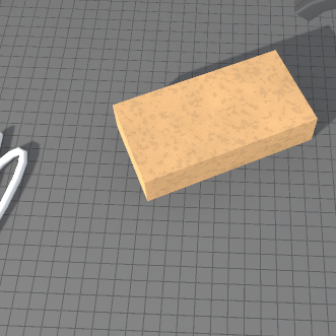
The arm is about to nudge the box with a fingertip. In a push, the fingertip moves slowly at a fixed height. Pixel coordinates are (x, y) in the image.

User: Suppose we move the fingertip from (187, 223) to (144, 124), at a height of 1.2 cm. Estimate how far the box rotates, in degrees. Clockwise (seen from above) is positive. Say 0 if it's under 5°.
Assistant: 41
